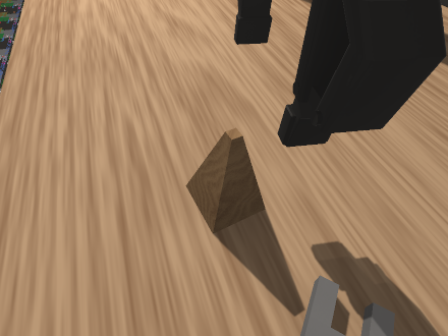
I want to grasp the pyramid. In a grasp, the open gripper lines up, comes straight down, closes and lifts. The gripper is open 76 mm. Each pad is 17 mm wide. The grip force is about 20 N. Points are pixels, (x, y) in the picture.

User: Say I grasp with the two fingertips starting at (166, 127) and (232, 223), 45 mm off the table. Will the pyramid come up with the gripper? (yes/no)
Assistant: no
